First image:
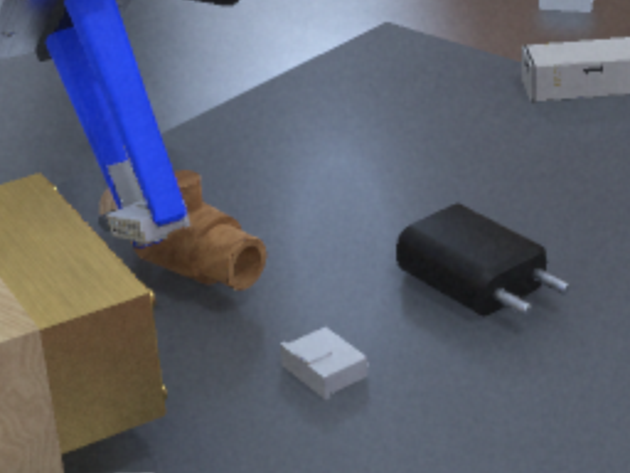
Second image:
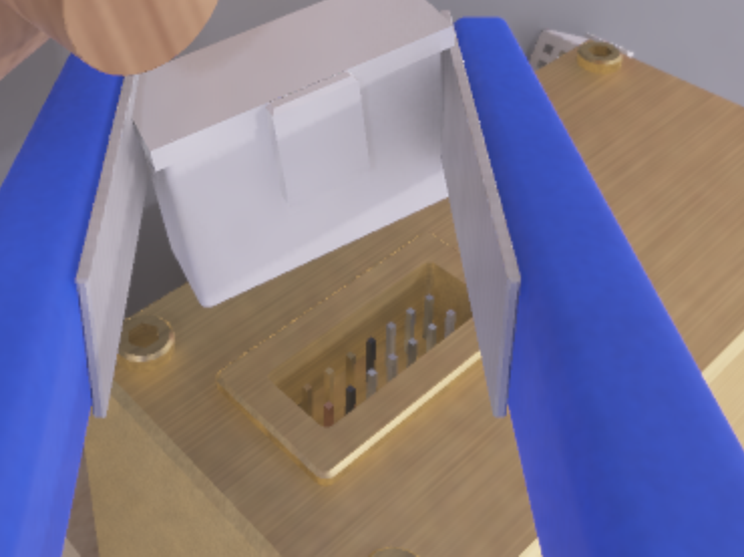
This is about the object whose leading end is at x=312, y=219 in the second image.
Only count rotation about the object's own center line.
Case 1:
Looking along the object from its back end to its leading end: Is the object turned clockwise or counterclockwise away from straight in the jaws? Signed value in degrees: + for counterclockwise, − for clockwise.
+25.3
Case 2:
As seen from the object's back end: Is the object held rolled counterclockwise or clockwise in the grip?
Counterclockwise
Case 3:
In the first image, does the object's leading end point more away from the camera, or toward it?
Toward
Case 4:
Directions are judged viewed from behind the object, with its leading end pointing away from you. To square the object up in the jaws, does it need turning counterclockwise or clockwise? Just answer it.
Clockwise
